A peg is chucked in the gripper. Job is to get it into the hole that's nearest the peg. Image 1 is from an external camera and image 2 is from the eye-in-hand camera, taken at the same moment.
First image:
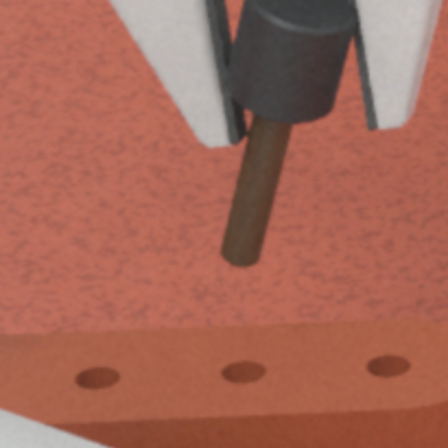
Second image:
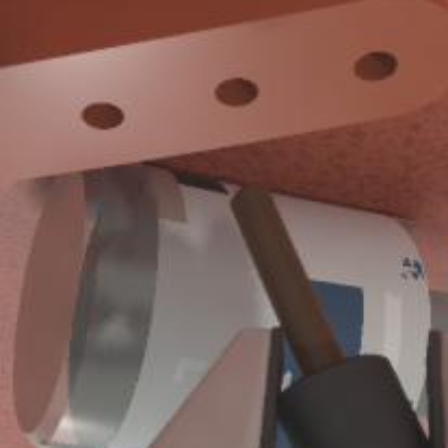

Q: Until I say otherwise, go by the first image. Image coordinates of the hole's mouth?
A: (243, 372)
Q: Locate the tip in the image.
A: (238, 260)
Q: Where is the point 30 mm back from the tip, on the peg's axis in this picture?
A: (288, 55)
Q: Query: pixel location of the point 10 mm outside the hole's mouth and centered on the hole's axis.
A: (237, 301)
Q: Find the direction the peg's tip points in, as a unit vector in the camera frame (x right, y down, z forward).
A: [-0.29, 0.75, 0.59]
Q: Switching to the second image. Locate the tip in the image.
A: (246, 192)
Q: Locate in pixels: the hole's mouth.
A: (236, 92)
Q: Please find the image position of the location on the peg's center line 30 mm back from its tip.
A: (351, 427)
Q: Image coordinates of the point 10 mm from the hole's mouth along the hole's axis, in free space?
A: (240, 156)
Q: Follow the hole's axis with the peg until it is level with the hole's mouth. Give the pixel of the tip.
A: (239, 90)
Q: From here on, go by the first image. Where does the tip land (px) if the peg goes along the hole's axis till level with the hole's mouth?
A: (247, 371)
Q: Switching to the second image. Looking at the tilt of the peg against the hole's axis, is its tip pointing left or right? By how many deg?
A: left, 16 degrees
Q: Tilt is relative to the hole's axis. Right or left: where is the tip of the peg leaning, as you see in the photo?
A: left
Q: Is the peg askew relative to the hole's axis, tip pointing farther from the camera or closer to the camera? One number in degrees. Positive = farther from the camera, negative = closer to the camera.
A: -5
